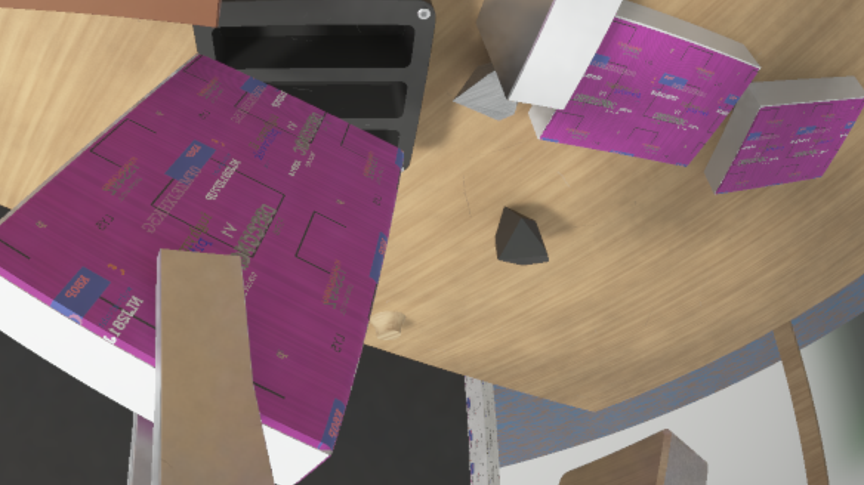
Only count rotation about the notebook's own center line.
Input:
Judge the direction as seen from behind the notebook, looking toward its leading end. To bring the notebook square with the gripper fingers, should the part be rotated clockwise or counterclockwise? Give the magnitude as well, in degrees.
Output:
3 degrees clockwise
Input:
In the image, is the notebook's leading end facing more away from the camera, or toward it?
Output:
away
